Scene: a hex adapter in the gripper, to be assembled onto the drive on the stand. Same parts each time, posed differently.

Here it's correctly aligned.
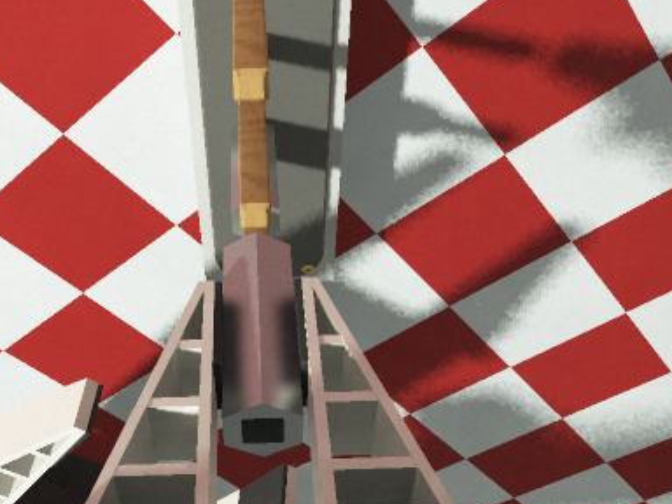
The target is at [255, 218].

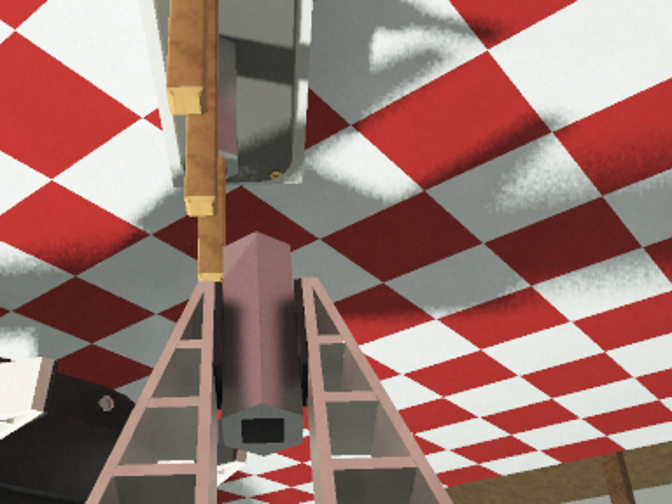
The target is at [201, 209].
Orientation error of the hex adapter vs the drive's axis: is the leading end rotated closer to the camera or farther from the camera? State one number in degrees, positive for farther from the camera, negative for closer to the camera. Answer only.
16

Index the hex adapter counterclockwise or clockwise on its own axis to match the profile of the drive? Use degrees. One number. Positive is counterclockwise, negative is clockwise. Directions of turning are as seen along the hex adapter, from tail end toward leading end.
0

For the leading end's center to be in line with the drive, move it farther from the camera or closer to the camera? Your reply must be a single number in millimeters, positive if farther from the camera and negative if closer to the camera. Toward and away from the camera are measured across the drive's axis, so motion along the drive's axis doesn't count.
0.3

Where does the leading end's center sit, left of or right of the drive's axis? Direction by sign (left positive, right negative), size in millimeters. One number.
-10.9

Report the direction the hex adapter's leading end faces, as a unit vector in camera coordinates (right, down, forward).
[-0.01, -0.72, 0.70]

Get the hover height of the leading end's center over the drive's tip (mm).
11.9 mm

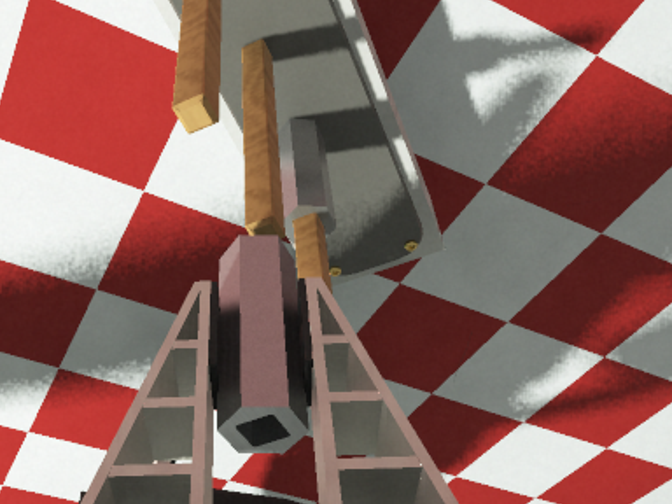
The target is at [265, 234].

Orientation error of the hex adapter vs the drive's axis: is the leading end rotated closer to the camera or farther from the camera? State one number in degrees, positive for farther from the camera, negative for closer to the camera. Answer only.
0

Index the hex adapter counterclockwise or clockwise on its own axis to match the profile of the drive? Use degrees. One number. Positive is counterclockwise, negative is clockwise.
-3

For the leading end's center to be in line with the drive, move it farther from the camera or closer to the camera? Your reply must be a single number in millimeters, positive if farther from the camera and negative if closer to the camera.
-0.1

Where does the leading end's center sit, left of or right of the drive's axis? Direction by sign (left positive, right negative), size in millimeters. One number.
1.8

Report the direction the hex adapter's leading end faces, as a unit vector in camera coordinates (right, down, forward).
[-0.01, -0.72, 0.70]

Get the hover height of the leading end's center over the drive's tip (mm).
6.9 mm

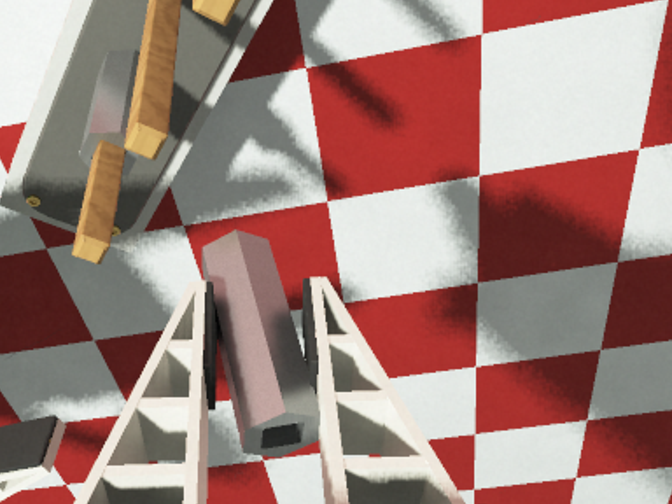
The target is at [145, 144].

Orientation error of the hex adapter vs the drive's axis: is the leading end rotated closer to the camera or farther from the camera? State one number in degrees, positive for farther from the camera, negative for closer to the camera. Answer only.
-4

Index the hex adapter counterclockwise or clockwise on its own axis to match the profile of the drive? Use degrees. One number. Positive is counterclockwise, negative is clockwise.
-26

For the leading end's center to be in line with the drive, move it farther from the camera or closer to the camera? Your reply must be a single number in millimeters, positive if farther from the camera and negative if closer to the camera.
-17.0

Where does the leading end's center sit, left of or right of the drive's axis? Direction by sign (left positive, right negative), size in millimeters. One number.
-17.8

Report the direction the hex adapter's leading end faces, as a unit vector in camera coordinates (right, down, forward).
[-0.20, -0.76, 0.62]

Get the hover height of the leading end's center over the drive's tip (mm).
9.7 mm

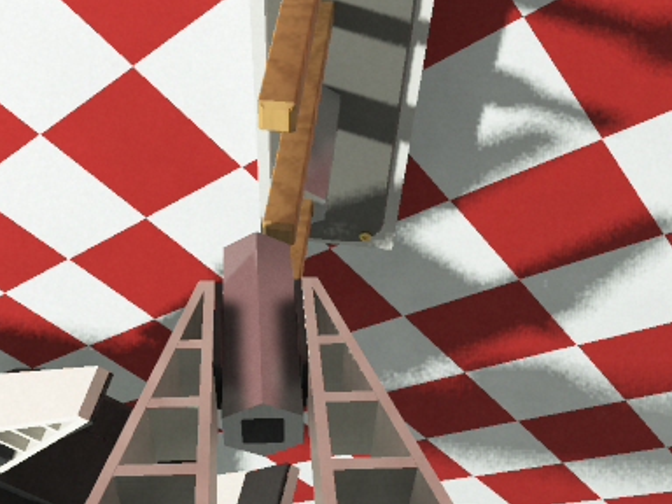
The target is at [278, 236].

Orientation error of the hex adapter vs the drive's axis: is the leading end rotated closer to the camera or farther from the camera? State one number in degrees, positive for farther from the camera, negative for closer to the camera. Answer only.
11

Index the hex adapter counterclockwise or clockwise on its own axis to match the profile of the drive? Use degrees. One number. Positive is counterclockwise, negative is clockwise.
0

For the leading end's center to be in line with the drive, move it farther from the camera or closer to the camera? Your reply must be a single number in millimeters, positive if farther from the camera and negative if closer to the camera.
-0.7

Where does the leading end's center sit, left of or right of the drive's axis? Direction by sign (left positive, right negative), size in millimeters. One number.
3.2

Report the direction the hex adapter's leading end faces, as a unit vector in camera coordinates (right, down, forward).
[-0.01, -0.72, 0.70]

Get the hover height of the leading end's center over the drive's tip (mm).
5.8 mm

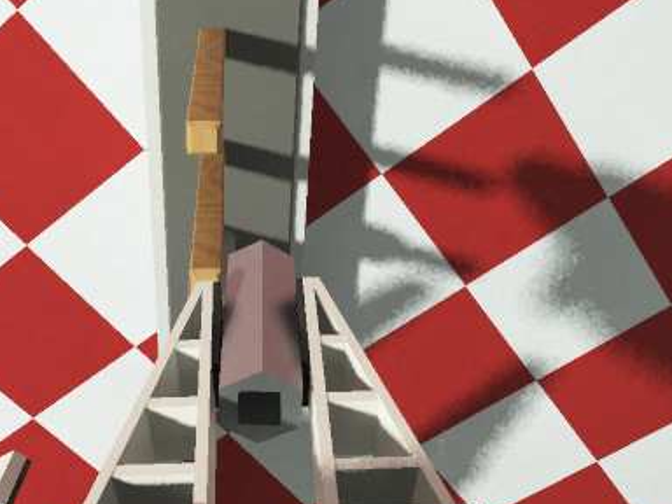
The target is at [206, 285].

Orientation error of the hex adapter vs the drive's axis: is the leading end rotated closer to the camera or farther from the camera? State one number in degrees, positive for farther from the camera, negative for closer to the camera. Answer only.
-2

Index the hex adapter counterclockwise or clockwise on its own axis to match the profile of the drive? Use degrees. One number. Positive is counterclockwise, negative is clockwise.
2

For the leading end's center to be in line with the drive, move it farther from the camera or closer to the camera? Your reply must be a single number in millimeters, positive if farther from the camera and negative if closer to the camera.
3.2

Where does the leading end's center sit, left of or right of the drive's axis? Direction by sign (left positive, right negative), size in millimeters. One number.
-10.6

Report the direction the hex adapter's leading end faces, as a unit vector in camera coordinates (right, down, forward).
[0.02, -0.55, 0.83]

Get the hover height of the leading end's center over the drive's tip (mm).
0.5 mm

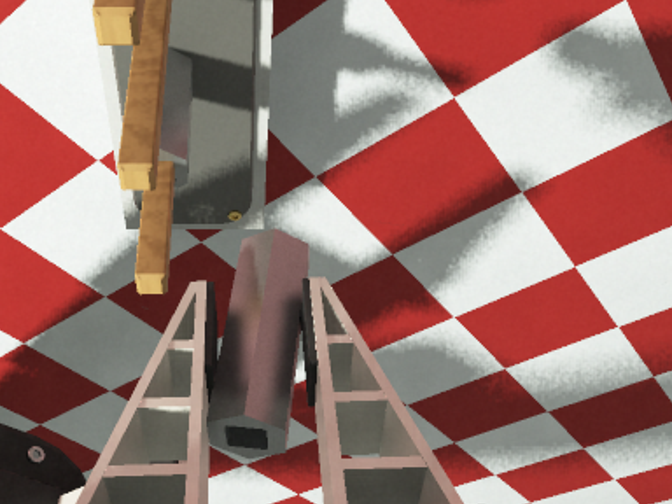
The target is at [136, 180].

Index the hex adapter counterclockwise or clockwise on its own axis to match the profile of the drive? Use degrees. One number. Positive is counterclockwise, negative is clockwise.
-4

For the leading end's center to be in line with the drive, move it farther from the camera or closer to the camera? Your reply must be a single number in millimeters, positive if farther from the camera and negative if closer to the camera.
-14.9

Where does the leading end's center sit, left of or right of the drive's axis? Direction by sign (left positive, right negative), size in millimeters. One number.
-25.9

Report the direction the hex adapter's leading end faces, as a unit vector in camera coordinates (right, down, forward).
[0.14, -0.78, 0.61]

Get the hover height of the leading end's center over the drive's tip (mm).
2.9 mm

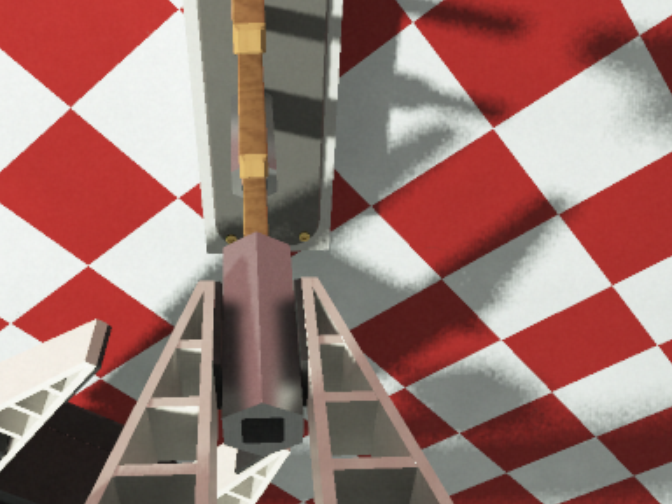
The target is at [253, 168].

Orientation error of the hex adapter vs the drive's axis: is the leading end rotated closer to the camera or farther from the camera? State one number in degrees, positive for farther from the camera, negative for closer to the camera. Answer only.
0

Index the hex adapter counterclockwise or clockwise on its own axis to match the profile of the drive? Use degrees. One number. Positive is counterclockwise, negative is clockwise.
0

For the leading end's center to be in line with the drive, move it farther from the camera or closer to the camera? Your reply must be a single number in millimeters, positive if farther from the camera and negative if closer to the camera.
0.0

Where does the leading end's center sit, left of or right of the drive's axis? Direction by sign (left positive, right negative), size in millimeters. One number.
0.0

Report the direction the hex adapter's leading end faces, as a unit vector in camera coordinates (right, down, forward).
[-0.01, -0.71, 0.70]

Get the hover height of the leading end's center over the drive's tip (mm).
29.4 mm
